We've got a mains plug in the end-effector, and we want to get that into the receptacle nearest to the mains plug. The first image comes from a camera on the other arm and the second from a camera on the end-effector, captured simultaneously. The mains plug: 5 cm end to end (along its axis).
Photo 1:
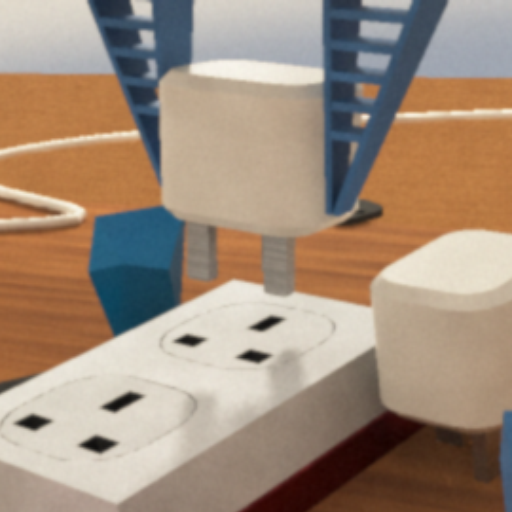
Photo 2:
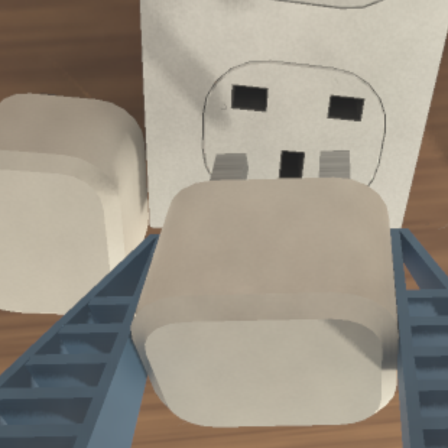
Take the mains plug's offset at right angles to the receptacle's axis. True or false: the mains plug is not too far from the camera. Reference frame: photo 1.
False
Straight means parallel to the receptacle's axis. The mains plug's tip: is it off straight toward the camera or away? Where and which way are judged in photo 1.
Toward, by 3.3°.
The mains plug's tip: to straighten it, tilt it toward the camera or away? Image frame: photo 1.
Away, by 3.3°.
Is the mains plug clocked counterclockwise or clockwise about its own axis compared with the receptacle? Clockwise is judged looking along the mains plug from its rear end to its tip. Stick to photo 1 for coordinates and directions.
Counterclockwise
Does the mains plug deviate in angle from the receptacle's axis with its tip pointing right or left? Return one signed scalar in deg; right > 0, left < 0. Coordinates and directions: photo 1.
-8.2
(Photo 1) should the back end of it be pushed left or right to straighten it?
left
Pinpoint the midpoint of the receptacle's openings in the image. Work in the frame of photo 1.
(247, 334)
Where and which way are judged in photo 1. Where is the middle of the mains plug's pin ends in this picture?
(260, 277)
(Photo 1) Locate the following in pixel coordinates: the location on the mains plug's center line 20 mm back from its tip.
(261, 197)
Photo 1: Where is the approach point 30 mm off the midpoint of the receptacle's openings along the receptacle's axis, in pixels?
(230, 219)
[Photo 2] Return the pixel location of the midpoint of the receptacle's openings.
(294, 141)
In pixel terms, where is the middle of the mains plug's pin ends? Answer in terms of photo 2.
(288, 193)
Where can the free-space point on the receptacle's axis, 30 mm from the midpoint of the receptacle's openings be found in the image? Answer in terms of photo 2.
(296, 208)
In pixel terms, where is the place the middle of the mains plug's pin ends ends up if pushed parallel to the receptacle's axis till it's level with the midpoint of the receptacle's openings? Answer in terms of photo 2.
(287, 165)
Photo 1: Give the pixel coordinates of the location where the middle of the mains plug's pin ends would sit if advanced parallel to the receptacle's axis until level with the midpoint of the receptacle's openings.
(267, 325)
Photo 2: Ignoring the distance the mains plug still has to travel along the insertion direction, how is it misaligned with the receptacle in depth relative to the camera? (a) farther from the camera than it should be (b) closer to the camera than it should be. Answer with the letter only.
a
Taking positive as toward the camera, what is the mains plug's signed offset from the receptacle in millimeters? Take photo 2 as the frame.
-6 mm
